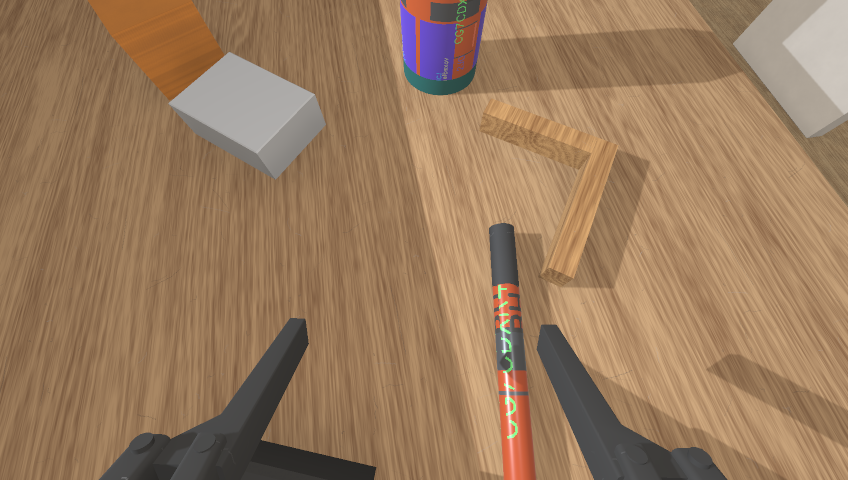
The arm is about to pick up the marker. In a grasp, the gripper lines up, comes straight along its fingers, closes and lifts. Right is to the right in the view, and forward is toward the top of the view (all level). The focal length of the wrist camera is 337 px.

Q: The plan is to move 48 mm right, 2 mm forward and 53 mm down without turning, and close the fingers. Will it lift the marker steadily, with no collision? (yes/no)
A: no

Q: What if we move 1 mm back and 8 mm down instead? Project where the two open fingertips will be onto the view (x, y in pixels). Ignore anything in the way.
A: (312, 336) and (533, 341)

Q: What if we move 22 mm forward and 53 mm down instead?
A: (341, 304) and (503, 308)

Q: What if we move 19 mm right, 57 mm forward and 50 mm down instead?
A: (378, 245) and (531, 249)

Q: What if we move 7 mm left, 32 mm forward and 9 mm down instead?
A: (307, 262) and (508, 267)
